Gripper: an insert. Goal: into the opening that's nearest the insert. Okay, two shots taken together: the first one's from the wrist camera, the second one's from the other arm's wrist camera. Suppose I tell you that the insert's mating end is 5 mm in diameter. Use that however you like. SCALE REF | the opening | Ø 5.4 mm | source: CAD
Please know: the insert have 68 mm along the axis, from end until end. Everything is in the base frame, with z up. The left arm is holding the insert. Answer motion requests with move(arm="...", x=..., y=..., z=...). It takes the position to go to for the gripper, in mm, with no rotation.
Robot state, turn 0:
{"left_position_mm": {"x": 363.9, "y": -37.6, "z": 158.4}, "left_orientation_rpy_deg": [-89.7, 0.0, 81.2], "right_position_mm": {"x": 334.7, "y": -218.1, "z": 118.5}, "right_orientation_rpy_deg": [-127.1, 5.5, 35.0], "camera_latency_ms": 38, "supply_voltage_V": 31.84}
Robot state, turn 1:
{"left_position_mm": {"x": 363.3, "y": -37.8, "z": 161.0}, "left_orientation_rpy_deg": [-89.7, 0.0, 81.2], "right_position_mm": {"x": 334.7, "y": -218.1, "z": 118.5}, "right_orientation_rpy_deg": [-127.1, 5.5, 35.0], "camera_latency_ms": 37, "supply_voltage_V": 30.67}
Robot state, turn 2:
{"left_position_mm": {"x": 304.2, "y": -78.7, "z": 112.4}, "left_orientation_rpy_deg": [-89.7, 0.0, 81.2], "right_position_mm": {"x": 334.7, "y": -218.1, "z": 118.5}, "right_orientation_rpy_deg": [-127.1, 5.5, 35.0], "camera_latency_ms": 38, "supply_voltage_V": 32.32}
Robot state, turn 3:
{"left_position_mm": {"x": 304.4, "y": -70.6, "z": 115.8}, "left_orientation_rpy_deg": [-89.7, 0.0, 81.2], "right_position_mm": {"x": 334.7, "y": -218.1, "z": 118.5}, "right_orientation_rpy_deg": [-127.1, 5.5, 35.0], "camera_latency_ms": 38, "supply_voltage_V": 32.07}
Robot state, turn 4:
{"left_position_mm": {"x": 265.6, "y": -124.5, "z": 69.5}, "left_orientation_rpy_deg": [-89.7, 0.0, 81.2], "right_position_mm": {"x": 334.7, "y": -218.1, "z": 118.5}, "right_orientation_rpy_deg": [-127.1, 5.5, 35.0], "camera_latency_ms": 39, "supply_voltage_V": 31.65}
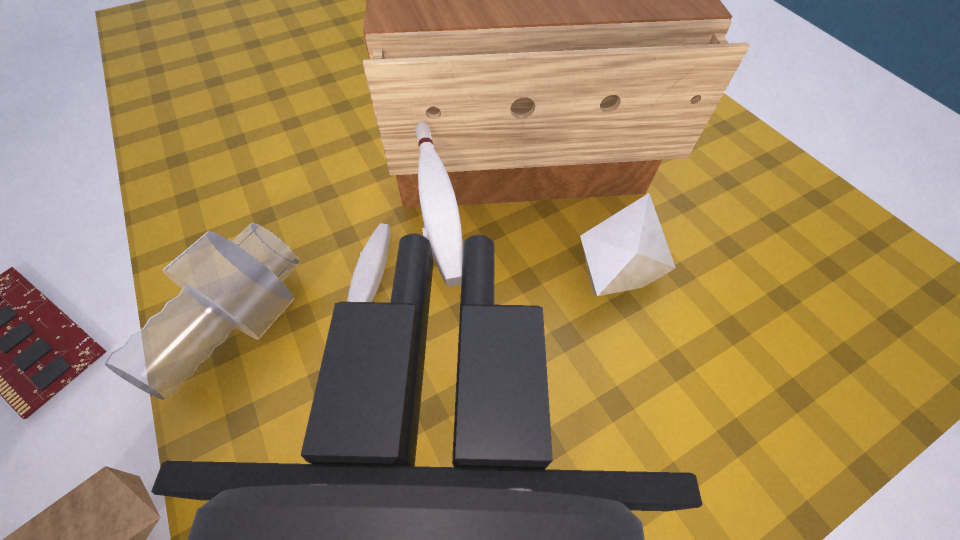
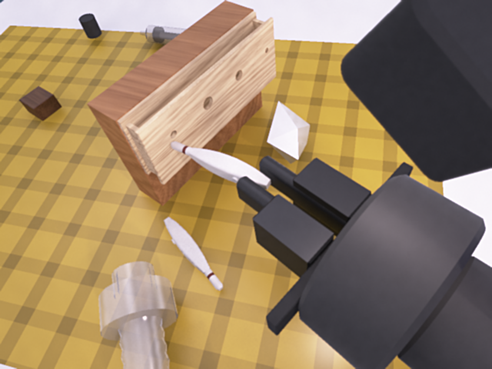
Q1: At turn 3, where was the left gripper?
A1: {"x": 304.4, "y": -70.6, "z": 115.8}
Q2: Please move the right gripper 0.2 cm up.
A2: move(arm="right", x=334.7, y=-218.1, z=120.5)
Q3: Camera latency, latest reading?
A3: 39 ms
